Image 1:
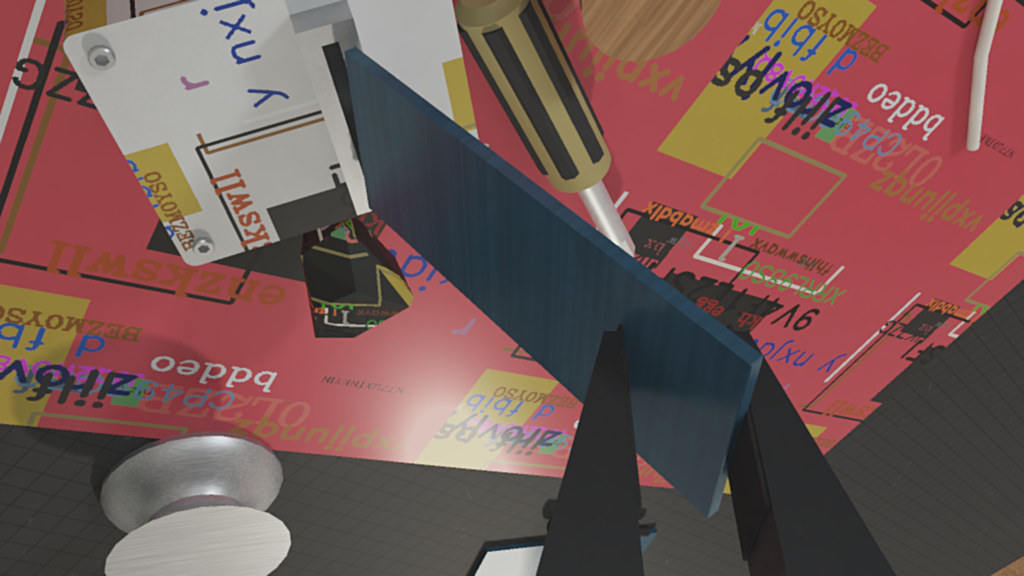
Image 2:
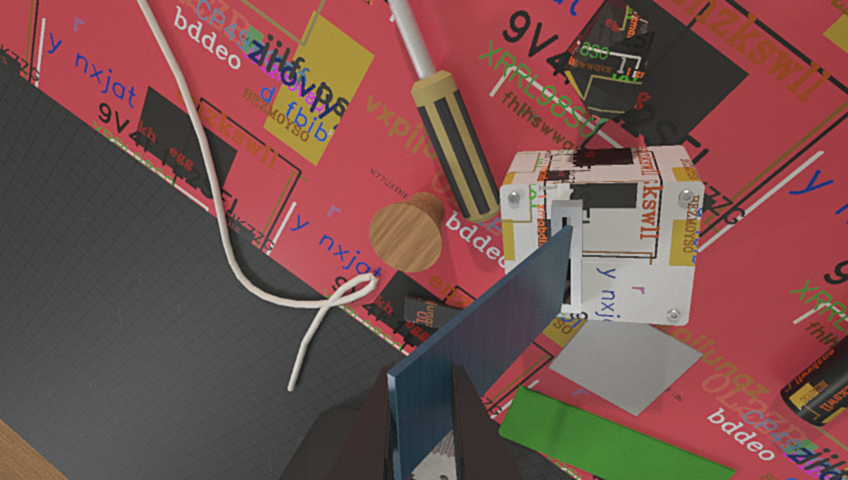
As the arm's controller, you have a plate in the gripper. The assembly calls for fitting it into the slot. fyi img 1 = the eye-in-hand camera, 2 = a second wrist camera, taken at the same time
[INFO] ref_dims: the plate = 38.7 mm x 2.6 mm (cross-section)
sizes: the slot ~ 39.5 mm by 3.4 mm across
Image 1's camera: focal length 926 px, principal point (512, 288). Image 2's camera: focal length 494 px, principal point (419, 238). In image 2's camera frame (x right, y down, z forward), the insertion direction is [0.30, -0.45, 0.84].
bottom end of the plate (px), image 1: (362, 132)
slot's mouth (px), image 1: (355, 125)
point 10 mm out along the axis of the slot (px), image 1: (365, 154)
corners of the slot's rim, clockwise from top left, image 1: (321, 46), (338, 41), (384, 192), (370, 197)
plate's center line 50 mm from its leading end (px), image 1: (520, 265)
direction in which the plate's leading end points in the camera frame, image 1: [-0.64, -0.55, 0.54]
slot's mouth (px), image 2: (566, 262)
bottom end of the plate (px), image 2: (564, 269)
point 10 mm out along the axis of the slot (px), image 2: (565, 275)
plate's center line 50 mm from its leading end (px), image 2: (495, 335)
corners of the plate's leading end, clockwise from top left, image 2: (567, 224), (573, 226), (561, 311), (555, 308)
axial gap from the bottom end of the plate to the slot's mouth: 4.1 mm
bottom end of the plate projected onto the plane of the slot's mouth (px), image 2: (564, 264)
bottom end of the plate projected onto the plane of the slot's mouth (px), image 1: (358, 120)
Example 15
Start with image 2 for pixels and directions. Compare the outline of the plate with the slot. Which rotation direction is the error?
Clockwise
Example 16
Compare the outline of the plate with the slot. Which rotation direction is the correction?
Counterclockwise
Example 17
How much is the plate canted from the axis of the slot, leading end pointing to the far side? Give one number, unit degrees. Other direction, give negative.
0
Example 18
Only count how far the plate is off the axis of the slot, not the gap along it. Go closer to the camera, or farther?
Closer.
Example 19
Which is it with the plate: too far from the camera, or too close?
Too far from the camera, 0.9 mm.
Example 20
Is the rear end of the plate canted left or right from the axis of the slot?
left
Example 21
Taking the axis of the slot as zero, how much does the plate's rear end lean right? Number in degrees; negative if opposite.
-22
